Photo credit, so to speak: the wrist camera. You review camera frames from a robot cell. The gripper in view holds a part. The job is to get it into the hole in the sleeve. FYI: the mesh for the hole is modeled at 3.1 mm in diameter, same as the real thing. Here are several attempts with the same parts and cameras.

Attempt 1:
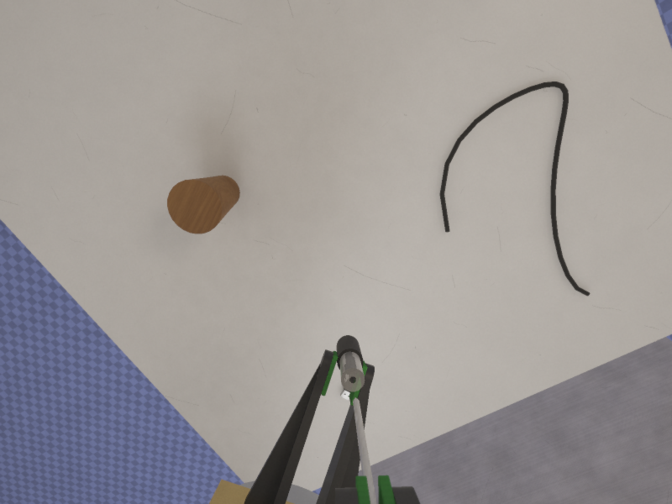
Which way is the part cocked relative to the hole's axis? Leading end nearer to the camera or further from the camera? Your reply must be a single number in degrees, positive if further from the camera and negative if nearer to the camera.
0
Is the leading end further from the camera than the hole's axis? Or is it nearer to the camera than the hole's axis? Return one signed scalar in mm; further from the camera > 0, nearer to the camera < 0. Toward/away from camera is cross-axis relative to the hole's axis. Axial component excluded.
0.0
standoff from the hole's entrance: 21.0 mm

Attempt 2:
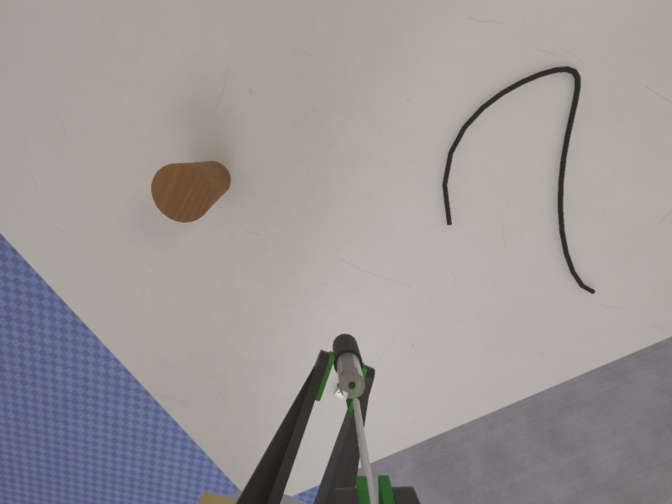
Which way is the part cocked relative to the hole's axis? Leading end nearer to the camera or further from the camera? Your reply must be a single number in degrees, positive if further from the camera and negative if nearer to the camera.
1
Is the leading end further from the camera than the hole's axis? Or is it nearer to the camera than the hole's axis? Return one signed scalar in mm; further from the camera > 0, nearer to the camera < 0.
4.4
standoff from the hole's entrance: 2.3 mm
